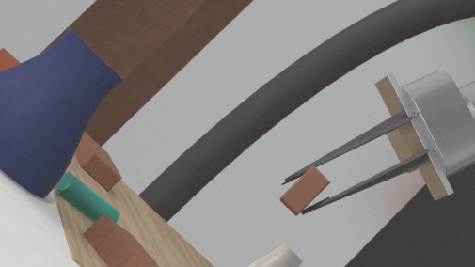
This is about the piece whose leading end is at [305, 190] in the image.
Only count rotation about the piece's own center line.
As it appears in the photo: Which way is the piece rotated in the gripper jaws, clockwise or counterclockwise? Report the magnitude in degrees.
18 degrees counterclockwise
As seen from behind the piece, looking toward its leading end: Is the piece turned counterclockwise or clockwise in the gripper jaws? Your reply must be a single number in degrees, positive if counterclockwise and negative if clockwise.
-18
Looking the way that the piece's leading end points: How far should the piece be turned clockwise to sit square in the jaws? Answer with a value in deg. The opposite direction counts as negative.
-18
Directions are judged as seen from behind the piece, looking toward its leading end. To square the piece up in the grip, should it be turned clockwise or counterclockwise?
Counterclockwise
